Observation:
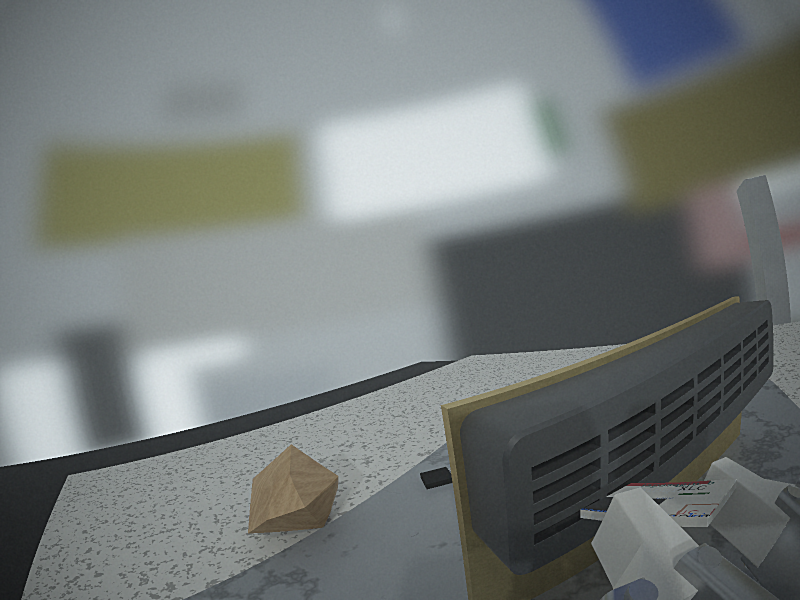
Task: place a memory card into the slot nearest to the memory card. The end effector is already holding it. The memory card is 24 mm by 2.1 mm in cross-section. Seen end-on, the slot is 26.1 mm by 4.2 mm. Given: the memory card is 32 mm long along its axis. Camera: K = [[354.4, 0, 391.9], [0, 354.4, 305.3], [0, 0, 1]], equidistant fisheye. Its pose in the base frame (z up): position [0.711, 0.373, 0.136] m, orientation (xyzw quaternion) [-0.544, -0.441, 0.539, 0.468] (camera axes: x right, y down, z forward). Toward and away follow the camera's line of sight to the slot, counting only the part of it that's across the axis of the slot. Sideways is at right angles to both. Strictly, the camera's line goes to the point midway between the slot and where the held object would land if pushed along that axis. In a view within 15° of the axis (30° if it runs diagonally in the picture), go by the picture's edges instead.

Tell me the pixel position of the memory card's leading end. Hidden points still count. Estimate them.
(607, 499)
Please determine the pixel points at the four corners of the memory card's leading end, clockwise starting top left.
(579, 509), (630, 483), (630, 490), (579, 517)
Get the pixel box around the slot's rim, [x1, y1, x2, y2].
[533, 457, 601, 504]
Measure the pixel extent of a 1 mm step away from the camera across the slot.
2.2
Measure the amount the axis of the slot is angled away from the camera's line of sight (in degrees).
49
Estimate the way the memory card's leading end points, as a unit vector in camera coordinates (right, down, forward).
[-0.38, 0.31, 0.87]
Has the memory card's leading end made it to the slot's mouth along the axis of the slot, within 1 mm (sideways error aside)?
No
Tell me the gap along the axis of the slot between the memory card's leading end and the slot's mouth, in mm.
15.7
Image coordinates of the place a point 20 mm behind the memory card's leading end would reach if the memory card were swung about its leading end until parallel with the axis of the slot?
(667, 527)
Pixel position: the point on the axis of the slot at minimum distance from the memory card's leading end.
(607, 499)
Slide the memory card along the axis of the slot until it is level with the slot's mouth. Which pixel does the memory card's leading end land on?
(569, 480)
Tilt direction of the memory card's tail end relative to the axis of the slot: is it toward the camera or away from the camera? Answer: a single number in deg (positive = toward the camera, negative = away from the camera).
0
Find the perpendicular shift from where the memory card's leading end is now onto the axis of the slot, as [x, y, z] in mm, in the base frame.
[0.0, 0.0, 0.0]
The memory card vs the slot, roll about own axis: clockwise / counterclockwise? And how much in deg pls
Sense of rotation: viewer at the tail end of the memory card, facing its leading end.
12° clockwise
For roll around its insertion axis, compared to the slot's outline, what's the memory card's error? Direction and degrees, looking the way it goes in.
Clockwise 12°
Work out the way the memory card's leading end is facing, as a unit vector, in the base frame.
[-0.89, -0.40, -0.22]
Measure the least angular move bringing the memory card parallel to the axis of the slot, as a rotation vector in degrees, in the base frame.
[-3, 13, -12]
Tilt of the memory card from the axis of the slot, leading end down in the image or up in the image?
Down
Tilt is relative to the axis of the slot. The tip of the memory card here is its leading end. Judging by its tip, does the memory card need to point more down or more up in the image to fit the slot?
up
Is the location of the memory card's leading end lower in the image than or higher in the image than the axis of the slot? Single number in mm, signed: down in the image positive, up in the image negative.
0.0
